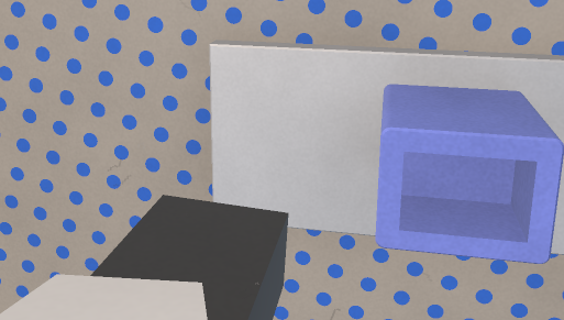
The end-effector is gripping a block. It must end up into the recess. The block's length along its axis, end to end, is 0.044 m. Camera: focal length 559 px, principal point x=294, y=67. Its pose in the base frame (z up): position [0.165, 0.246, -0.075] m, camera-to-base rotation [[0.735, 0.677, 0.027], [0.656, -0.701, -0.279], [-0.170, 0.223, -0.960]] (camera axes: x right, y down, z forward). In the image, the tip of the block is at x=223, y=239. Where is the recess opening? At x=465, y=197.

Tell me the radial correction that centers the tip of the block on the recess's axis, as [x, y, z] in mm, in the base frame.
[27.2, 21.5, 0.0]
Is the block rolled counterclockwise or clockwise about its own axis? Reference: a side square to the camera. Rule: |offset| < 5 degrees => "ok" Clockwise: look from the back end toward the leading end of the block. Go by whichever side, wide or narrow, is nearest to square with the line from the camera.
counterclockwise
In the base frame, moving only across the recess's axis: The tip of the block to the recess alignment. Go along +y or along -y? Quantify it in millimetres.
+y, 21.5 mm
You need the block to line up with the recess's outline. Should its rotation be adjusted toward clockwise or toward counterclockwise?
It should be adjusted toward counterclockwise.
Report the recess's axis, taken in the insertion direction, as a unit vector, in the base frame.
[0.00, 0.00, -1.00]
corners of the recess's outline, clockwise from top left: x=403, y=151, x=537, y=161, x=527, y=242, x=399, y=230
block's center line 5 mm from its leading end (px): x=211, y=260
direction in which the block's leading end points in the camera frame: [0.17, -0.22, 0.96]
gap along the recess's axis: 23.3 mm
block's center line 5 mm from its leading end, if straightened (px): x=211, y=260
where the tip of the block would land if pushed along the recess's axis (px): x=262, y=171
